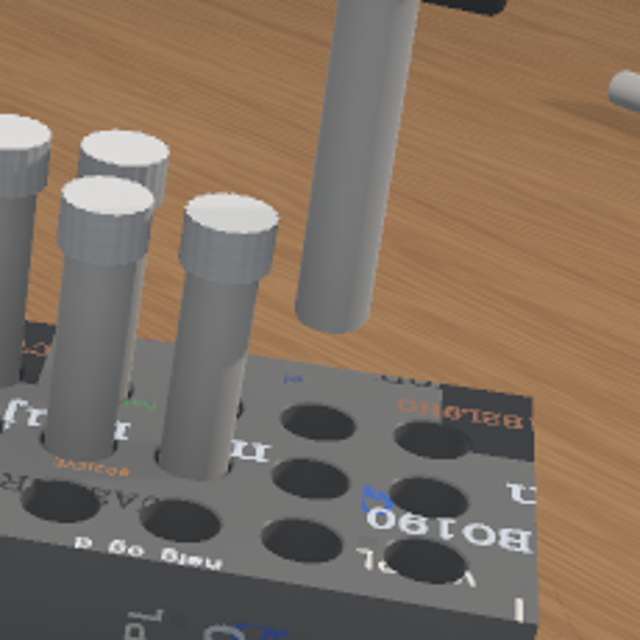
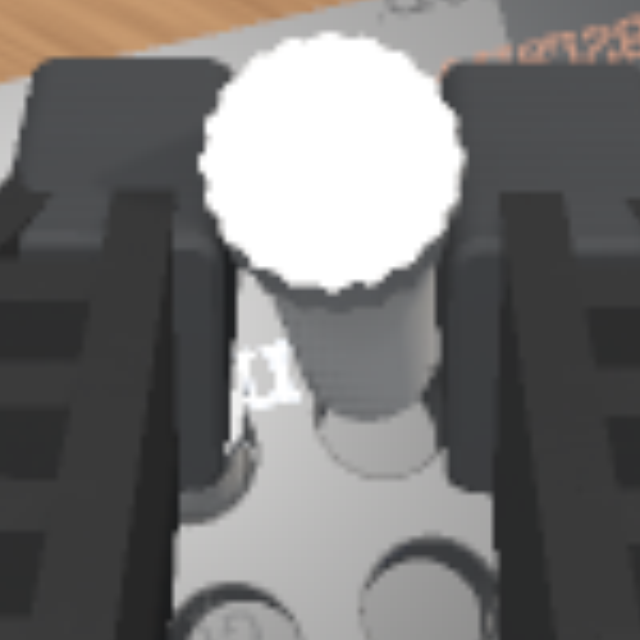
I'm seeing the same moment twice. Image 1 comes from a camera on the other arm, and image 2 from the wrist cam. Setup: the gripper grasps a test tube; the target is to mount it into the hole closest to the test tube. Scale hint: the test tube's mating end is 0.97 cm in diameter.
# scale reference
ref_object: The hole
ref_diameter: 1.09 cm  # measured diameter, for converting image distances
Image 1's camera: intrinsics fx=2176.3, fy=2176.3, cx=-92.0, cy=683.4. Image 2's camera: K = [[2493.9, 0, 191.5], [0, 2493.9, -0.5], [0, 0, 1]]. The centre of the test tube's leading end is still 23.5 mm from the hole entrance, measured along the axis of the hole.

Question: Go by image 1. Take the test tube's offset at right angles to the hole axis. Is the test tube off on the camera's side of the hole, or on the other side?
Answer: the other side
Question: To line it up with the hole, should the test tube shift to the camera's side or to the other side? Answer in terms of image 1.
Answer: the camera's side
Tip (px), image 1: (330, 318)
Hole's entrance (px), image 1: (310, 477)
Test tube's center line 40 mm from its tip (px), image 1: (375, 19)
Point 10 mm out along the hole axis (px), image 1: (322, 414)
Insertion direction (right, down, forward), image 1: [-0.06, 0.80, 0.60]
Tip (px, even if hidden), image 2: (366, 355)
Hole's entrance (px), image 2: (383, 407)
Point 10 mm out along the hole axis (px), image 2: (386, 392)
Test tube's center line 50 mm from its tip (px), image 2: (342, 225)
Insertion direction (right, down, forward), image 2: [0.05, 0.27, 0.96]
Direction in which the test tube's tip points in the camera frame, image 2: [0.09, 0.27, 0.96]
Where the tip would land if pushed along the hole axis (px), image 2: (362, 394)
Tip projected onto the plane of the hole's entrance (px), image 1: (301, 470)
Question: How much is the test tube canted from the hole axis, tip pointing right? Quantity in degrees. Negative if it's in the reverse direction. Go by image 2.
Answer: 2
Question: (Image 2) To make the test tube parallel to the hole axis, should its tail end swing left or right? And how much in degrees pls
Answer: Right, 2°
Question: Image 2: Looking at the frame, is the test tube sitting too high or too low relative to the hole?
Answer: Too high
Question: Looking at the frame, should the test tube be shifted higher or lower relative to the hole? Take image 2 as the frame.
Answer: Lower
